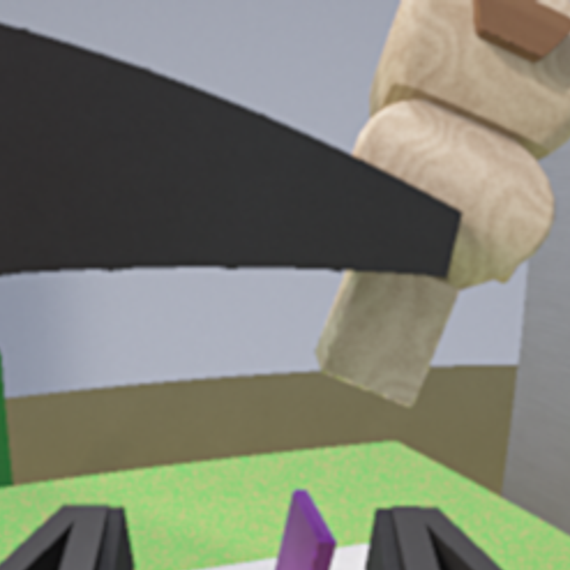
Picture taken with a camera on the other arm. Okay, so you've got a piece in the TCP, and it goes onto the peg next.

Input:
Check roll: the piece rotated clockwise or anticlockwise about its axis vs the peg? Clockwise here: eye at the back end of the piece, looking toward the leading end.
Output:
Clockwise

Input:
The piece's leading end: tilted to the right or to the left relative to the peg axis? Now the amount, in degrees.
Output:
8 degrees left

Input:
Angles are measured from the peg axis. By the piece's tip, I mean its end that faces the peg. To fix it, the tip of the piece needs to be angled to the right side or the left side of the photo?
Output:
It needs to be angled to the right side.

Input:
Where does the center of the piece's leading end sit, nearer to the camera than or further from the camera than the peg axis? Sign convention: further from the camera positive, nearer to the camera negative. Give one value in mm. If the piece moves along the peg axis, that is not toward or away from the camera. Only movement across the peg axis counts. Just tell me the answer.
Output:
0.9

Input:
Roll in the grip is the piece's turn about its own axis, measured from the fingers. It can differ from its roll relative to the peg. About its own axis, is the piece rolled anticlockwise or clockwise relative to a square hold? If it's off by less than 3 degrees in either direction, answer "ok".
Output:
ok

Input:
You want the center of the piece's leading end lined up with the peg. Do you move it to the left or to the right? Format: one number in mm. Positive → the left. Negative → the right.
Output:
1.7

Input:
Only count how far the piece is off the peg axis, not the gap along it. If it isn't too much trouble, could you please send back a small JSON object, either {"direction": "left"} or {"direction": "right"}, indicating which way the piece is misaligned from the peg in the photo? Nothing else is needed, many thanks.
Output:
{"direction": "right"}

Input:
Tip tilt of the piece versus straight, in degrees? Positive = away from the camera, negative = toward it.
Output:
-4°

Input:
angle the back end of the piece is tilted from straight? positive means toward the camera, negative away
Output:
-4°

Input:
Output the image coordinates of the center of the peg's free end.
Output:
[314, 510]

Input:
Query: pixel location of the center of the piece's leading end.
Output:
[357, 376]

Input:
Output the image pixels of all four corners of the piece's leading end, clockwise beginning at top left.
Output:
[313, 352], [385, 381], [413, 408], [319, 371]

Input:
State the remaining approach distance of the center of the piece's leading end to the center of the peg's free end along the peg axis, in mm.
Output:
24.6 mm

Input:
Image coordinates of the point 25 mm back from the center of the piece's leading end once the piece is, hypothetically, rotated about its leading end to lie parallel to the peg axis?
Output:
[391, 231]

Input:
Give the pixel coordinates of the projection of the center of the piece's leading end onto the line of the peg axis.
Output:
[347, 375]

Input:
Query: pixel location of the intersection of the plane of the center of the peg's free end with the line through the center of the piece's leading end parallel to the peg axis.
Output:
[324, 511]

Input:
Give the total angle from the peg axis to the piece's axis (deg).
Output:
9
